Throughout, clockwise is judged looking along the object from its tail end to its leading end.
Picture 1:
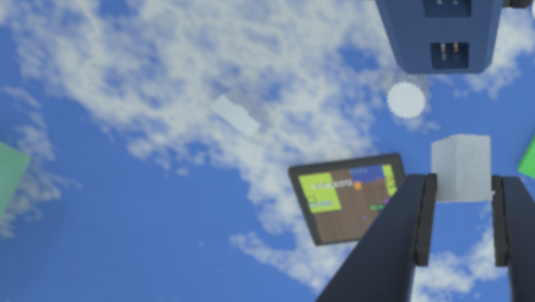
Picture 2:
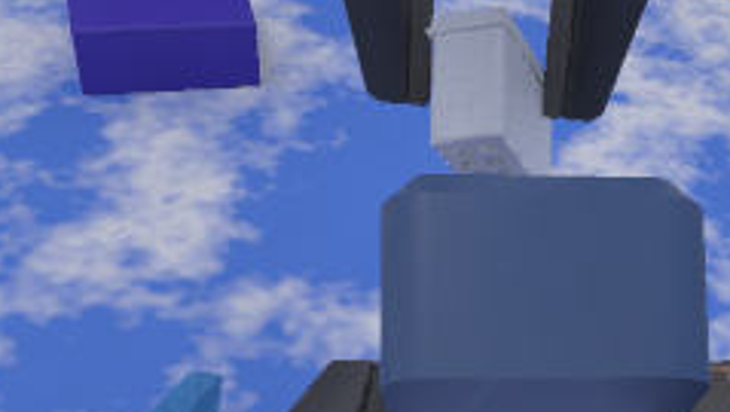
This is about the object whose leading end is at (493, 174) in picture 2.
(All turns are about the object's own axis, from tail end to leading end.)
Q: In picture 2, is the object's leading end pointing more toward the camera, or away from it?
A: Toward

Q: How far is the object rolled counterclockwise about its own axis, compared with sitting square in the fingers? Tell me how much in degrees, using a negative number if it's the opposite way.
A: -22

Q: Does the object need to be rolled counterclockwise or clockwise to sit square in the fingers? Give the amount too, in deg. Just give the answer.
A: 22 degrees counterclockwise
